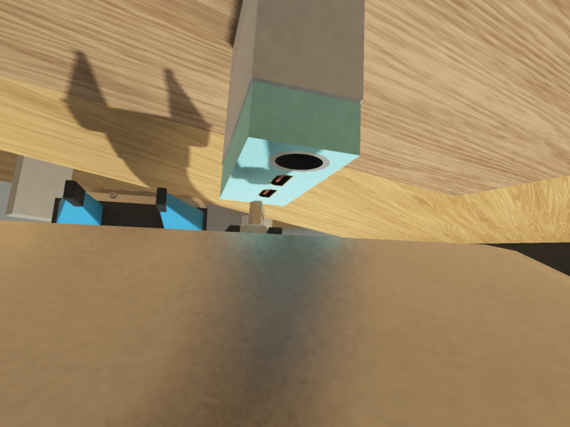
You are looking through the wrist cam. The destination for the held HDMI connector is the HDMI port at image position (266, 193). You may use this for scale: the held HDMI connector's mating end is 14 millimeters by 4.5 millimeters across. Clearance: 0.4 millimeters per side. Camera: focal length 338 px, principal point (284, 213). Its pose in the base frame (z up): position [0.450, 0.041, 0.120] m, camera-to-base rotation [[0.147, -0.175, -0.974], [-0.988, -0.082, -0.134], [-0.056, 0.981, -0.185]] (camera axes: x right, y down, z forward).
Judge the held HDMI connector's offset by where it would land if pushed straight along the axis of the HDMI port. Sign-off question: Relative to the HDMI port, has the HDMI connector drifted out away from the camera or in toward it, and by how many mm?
In toward the camera, 21 mm

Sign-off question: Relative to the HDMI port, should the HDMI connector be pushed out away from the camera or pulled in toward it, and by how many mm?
Out away from the camera, 21 mm

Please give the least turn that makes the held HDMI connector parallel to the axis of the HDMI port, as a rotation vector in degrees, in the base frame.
[1, -2, 0]

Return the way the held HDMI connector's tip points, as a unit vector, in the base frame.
[-0.04, -0.01, -1.00]

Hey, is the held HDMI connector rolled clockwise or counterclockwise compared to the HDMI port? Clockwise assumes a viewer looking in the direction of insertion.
counterclockwise

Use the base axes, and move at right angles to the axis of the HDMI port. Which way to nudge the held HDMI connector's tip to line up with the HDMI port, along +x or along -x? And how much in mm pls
-x, 21 mm

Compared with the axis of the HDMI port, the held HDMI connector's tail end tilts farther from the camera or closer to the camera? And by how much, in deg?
closer, 2°

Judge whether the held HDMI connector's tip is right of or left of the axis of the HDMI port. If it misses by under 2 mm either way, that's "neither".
left

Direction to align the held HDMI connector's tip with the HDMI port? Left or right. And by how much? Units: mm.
right, 3 mm

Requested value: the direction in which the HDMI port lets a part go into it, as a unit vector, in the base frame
[0.00, 0.00, -1.00]

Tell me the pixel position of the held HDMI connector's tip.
(257, 205)

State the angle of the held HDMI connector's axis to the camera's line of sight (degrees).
76°

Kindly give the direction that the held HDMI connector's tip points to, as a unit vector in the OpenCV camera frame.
[0.06, -0.97, 0.22]

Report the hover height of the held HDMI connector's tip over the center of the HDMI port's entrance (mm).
10 mm

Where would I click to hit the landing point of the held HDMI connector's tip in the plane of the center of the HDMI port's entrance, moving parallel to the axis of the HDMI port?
(259, 179)

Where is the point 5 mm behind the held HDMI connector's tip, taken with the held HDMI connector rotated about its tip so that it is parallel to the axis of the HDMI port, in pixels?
(256, 218)

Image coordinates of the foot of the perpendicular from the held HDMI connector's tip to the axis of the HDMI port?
(265, 215)
